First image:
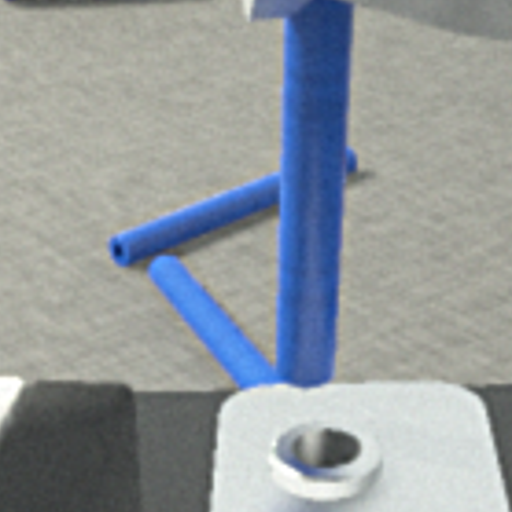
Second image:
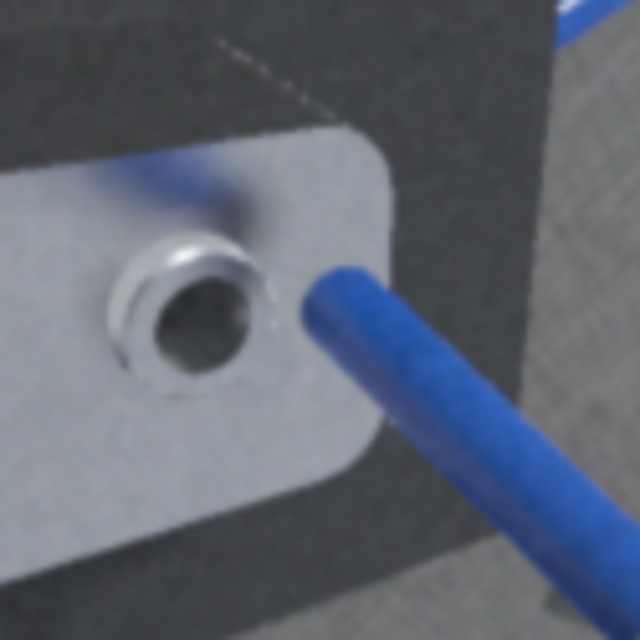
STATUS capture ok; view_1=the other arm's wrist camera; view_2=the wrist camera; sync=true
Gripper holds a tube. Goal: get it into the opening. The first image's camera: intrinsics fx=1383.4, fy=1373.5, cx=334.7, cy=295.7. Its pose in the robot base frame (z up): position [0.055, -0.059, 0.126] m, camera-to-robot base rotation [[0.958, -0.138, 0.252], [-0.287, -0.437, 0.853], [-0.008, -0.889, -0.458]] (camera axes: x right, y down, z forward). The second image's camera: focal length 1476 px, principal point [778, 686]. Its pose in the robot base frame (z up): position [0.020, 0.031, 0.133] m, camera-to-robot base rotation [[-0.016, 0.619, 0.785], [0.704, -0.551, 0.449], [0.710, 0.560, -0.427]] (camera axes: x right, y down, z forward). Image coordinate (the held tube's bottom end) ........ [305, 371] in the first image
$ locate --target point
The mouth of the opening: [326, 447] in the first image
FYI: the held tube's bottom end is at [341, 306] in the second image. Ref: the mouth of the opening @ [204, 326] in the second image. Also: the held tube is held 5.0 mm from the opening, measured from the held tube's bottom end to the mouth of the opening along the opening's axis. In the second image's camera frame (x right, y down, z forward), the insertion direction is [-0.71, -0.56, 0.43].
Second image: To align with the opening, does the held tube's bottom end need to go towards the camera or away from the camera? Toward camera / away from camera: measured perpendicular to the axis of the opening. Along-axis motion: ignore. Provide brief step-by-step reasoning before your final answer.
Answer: The second image: tip at [341, 306], opening at [204, 326]
The first image: tip at [305, 371], opening at [326, 447]
Let g be the gap along the axis, d the offset away from the second image's camera, and s the offset downward in the second image
s ≈ -7.6 mm
In the second image it looks 6.1 mm out along the axis: 0.65 g + 0.76 d + 0.04 s = 6.1
In the first image it looks -2.4 mm across the axis (right is positive): 0.71 d + 0.7 s = -2.4
Solving: g = 5.0 mm, d = 4.1 mm
Answer: Towards
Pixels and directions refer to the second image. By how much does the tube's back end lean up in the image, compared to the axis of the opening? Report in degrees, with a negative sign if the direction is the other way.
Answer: -5
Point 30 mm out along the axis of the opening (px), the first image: [323, 200]
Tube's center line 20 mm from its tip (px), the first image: [311, 218]
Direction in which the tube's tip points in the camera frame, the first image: [-0.04, 0.85, 0.52]
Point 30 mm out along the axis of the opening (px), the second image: [451, 534]
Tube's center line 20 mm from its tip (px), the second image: [489, 451]
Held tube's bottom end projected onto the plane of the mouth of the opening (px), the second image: [303, 277]
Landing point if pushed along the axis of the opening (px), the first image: [305, 408]
